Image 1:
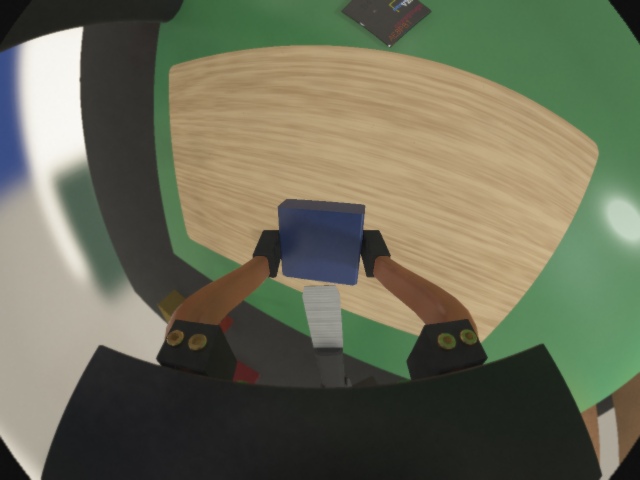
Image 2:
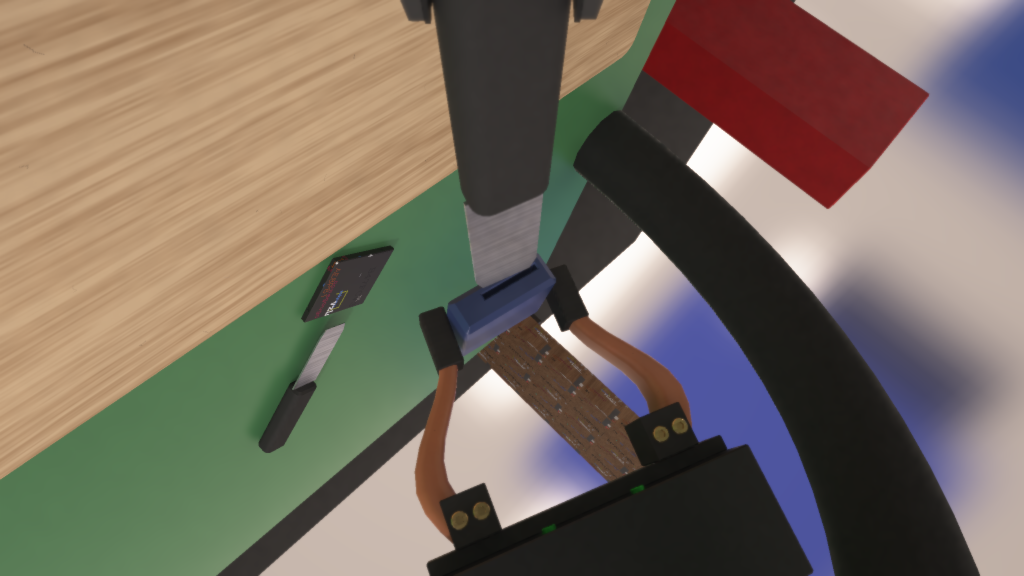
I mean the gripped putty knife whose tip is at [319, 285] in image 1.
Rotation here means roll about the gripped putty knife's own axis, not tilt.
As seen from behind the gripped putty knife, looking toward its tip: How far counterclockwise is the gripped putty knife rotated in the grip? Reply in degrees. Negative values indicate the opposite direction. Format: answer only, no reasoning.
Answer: 25

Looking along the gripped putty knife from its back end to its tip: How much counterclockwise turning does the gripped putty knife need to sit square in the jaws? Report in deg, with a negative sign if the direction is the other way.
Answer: -25

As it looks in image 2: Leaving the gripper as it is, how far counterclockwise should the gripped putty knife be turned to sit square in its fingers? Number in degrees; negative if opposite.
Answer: -25
